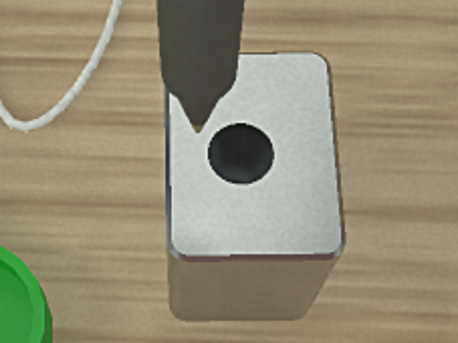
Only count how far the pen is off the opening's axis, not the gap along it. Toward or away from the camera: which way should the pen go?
Away from the camera

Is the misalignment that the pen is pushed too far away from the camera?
No

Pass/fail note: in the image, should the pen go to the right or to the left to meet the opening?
To the right

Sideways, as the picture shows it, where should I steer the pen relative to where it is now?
Further right
